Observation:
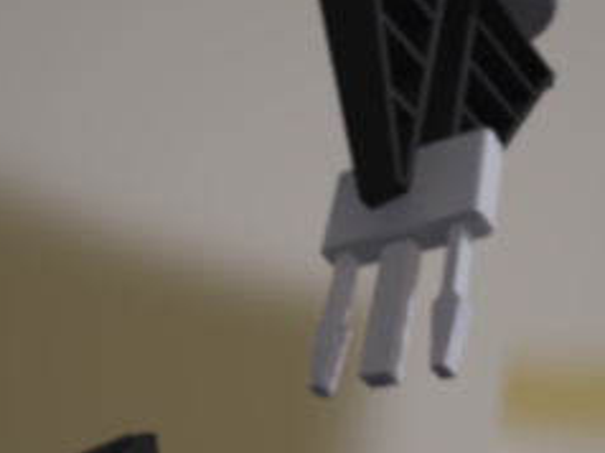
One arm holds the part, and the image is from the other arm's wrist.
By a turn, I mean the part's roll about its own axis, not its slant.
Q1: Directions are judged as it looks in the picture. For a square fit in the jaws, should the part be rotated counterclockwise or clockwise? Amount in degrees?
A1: counterclockwise, 9°
